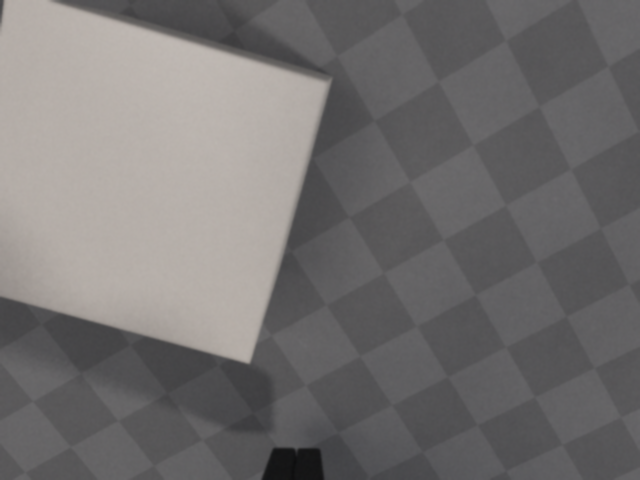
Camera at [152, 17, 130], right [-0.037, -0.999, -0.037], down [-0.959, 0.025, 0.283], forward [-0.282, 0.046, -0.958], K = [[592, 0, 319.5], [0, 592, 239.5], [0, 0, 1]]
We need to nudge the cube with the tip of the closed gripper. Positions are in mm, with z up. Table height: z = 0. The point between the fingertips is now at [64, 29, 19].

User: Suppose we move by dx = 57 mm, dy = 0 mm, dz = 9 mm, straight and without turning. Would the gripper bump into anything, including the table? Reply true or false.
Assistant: true
